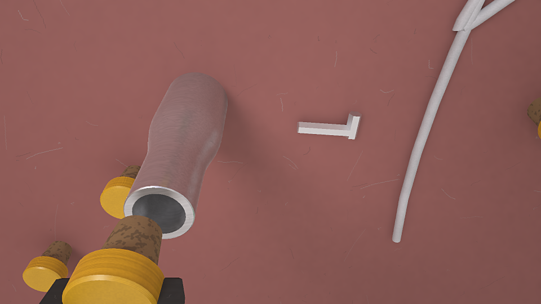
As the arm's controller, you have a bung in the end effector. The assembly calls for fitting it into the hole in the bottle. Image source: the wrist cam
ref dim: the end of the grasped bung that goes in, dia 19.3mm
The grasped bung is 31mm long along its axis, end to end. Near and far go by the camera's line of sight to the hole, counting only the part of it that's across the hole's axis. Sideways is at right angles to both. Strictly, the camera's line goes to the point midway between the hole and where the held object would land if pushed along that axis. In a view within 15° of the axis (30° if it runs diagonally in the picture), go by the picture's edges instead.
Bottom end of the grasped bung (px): (139, 232)
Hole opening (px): (159, 214)
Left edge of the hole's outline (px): (132, 206)
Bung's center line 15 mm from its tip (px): (126, 265)
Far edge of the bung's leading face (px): (134, 247)
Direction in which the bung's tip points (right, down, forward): [-0.02, -0.54, 0.84]
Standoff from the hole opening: 11 mm
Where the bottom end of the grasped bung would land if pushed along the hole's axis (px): (147, 212)
